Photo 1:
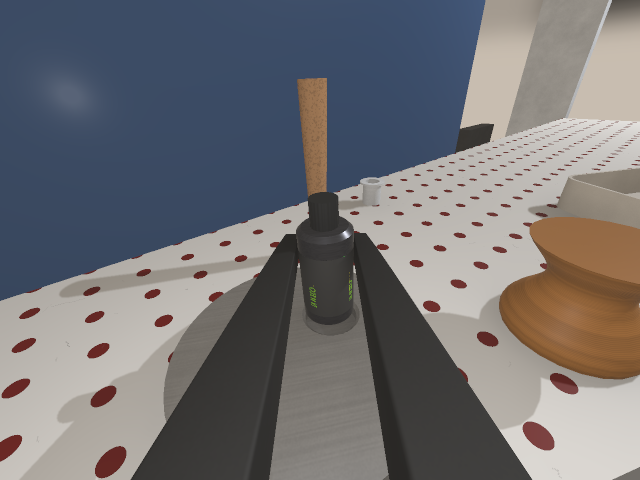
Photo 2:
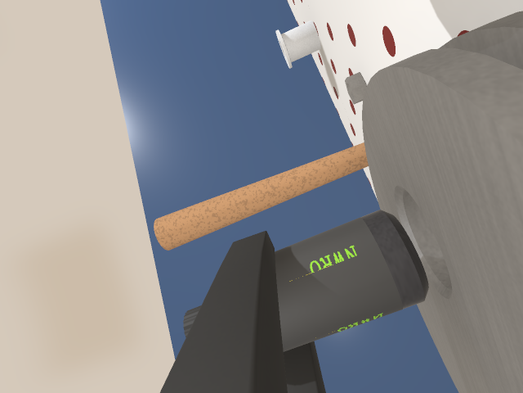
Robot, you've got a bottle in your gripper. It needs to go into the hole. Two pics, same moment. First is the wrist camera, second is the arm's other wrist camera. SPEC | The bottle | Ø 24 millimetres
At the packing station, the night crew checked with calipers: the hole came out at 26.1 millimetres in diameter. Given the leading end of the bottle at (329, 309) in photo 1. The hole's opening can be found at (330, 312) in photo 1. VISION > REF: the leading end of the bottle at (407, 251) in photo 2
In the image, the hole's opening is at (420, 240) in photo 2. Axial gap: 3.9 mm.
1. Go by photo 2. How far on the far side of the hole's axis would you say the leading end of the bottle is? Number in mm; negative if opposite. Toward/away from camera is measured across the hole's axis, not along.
-0.8
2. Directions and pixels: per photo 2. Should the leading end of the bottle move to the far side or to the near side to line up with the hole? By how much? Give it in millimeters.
Far side, 0.8 mm
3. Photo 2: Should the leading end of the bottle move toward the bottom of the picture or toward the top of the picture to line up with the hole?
Up
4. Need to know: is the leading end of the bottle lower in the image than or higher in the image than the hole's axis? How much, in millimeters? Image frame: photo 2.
Lower, 1.5 mm
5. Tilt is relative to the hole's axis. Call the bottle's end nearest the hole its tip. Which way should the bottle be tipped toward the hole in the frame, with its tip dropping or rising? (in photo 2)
dropping
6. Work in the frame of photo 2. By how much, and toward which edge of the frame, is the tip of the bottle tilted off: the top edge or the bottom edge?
2° toward the top edge
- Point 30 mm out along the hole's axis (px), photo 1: (329, 264)
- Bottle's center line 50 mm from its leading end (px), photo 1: (324, 219)
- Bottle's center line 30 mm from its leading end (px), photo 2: (295, 293)
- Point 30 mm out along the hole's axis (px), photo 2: (307, 279)
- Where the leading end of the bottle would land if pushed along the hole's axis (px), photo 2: (423, 245)
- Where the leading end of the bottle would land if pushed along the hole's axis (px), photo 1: (329, 314)
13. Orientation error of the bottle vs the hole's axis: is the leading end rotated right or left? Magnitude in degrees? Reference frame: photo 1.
Right, 1°
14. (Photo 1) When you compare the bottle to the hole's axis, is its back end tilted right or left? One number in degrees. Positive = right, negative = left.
-1
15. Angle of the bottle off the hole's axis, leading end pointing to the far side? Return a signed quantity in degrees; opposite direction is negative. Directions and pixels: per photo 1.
1
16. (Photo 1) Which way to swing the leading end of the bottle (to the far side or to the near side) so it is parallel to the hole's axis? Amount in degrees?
Near side, 1°
